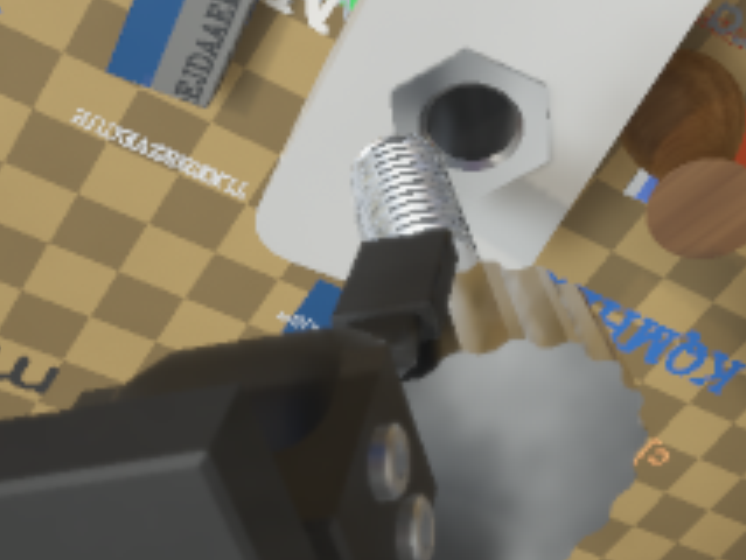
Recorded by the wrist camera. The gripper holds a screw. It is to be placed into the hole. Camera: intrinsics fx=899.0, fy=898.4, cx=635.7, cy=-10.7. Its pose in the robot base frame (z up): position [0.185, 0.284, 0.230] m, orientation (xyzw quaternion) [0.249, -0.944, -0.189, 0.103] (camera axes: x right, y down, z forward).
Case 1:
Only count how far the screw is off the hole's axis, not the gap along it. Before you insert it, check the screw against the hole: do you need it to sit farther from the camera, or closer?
Closer

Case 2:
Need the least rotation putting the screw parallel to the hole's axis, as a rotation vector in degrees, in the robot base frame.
[-10, 13, 0]

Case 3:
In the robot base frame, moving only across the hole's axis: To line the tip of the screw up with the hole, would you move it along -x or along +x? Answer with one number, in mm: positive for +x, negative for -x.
-13

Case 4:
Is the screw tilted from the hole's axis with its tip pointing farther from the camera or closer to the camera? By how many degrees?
5° farther

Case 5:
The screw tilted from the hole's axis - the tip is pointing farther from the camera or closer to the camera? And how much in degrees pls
5° farther

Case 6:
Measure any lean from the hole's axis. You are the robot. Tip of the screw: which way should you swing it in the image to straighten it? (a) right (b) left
a

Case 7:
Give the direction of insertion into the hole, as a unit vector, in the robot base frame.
[0.00, 0.00, -1.00]
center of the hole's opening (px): (471, 127)
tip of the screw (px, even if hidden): (396, 172)
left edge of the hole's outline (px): (426, 121)
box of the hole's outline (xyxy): [425, 89, 516, 165]
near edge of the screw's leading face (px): (401, 134)
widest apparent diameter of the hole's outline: 91 px
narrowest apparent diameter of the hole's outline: 76 px
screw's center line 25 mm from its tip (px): (416, 242)
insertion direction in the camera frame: [-0.10, -0.41, 0.91]
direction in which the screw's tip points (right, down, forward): [-0.38, -0.36, 0.85]
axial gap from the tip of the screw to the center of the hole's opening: 16 mm
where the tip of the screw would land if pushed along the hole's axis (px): (406, 131)
